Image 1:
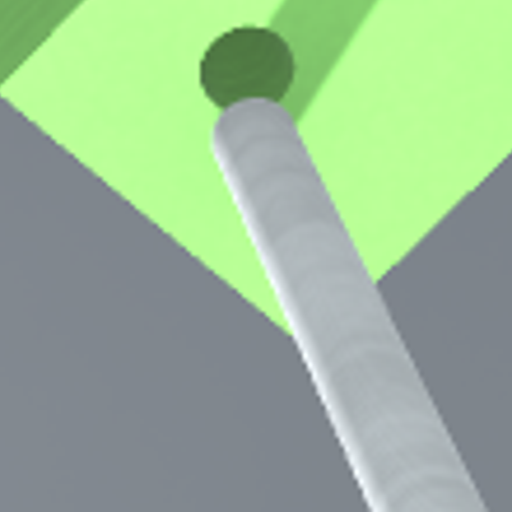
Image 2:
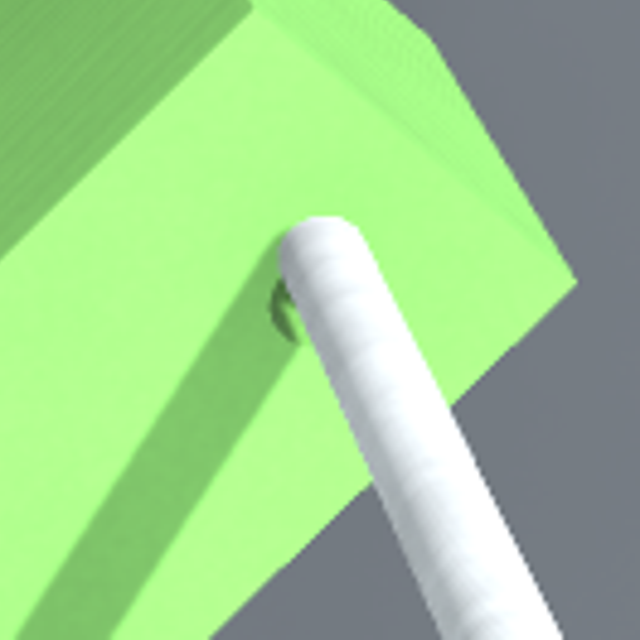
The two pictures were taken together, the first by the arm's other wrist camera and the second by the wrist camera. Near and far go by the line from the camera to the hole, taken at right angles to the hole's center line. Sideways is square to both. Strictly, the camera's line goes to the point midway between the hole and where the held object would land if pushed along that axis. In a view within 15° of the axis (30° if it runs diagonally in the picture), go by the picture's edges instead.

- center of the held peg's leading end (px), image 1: [253, 137]
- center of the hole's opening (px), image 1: [246, 70]
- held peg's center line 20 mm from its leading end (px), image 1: [343, 328]
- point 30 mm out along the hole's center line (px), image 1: [387, 361]
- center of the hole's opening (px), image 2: [318, 303]
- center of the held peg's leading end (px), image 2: [322, 256]
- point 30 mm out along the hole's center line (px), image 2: [464, 623]
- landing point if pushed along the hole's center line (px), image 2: [317, 245]
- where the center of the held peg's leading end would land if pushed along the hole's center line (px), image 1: [248, 127]
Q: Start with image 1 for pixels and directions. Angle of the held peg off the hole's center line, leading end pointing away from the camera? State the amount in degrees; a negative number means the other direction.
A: 0
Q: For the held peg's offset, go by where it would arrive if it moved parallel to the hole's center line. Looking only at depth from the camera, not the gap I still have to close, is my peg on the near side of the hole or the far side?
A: It's on the far side.
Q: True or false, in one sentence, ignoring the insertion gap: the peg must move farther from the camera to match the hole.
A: False, it must not move farther from the camera.
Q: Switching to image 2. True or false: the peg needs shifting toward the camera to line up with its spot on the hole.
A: False
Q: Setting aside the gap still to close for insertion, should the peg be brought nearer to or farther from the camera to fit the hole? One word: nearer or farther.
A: farther
